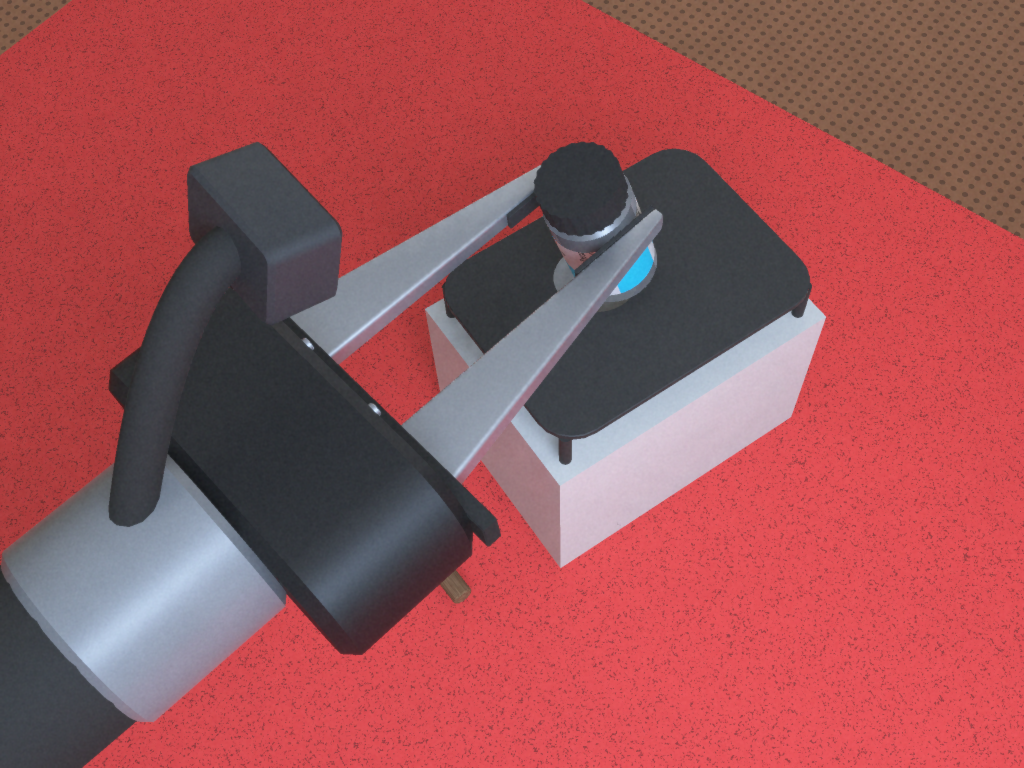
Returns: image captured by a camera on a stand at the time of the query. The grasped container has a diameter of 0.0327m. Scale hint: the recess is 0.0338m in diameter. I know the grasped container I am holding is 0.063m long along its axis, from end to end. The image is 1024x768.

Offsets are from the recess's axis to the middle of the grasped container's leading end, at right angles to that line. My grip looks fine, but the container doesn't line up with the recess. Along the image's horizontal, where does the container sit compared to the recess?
To the right of it.
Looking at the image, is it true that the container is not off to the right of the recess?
No
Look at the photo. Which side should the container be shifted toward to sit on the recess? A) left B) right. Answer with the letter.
A
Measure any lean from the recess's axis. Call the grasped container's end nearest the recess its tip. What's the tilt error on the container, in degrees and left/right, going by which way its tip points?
14° right
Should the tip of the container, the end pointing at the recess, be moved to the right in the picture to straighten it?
No
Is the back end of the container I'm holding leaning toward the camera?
Yes.
